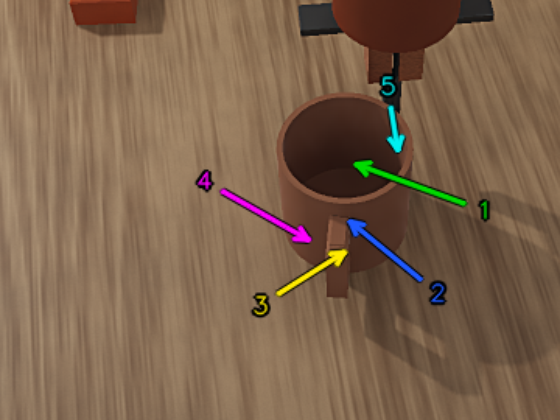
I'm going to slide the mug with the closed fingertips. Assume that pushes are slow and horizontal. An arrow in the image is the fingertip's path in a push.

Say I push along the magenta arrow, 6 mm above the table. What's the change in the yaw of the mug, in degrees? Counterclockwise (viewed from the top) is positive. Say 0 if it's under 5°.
22
